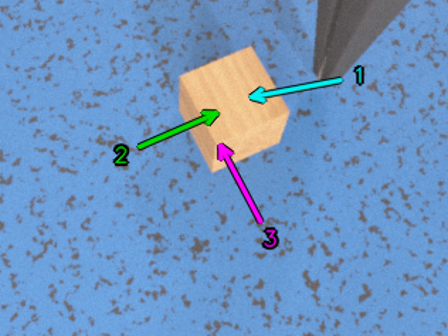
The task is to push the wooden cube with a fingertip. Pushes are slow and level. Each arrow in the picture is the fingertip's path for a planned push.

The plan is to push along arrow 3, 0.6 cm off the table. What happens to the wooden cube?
It slides, and turns clockwise by about 15° (seen from above).
